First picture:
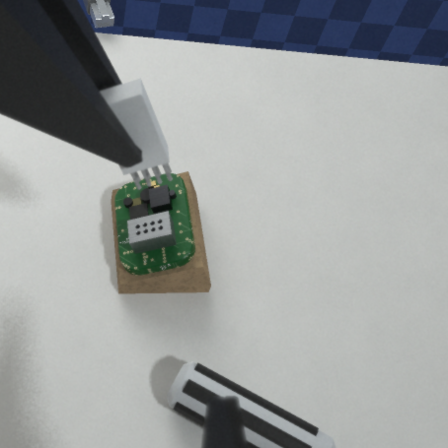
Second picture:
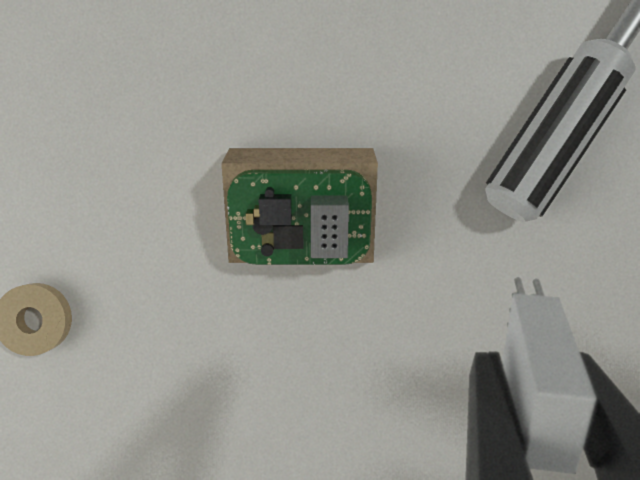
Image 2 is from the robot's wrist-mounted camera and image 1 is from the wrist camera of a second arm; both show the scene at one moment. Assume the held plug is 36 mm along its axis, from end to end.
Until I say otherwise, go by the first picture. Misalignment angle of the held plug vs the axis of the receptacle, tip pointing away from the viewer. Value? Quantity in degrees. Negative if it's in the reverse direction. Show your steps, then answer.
If it were straight, the held plug would be seen about 39° from end-on
It's seen about 48° from end-on
Its rear end leans 48 - 39 = 9° away from the viewer, so its tip points toward the viewer
Answer: -9
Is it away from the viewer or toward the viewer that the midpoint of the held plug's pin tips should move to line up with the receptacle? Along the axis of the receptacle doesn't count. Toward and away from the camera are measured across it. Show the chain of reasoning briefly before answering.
The first picture: tip at (154, 180), receptacle at (149, 227)
The second picture: tip at (522, 303), receptacle at (329, 232)
Let g be the gap along the axis, d the offset away from the first picture's camera, and s the offset to the right in the first picture
s ≈ 9.5 mm
In the first picture it looks 12.9 mm out along the axis: 0.58 g + 0.82 d - 0.02 s = 12.9
In the second picture it looks 38.5 mm across the axis (right is positive): -0.97 d - 0.22 s = 38.5
Solving: g = 81.7 mm, d = -41.8 mm
Answer: Away
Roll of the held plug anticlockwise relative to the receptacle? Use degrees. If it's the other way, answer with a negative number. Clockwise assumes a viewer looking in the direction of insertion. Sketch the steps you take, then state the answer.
Across its tip, its midline runs from (137, 184) to (171, 175)
Matched to the receptacle, that would run from (137, 184) to (171, 175)
So it's rolled about 0°
Answer: 0
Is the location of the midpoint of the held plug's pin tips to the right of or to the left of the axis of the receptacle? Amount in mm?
Right, 9.5 mm
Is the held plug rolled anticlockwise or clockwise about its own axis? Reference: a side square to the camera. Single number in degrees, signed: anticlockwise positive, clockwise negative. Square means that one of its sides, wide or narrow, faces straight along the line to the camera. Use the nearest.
-13
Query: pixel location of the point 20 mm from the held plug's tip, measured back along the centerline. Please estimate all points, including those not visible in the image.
(134, 135)
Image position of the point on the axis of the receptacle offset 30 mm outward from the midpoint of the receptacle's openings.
(130, 190)
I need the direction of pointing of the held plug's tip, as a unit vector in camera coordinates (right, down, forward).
[0.36, 0.60, 0.72]
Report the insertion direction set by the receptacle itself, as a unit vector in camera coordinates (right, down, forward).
[0.32, 0.47, 0.82]
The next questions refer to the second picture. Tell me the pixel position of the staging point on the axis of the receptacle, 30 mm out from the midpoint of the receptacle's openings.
(331, 273)
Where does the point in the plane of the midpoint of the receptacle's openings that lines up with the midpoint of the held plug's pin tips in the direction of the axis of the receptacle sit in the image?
(445, 175)
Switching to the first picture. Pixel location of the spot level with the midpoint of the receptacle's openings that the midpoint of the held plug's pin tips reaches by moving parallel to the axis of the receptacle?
(203, 290)
